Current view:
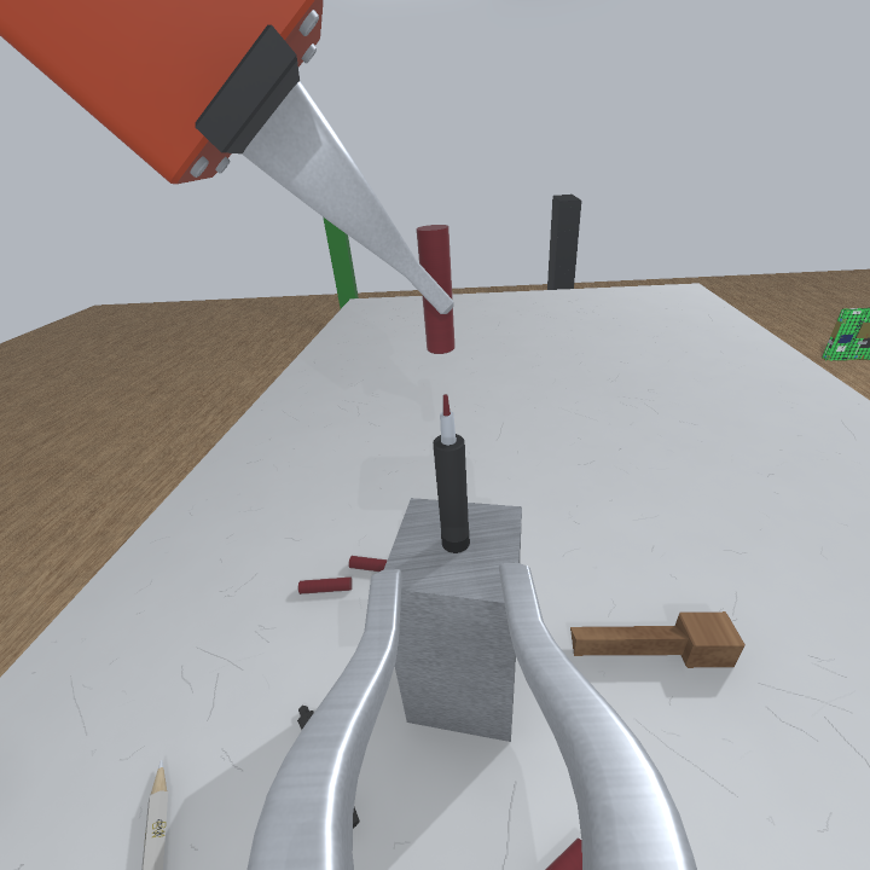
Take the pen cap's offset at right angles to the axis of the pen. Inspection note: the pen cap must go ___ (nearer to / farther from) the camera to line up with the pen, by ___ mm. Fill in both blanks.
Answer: Farther from, 3.2 mm
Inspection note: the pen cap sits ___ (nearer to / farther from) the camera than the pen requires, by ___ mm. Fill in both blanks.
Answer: Nearer to, 3.2 mm
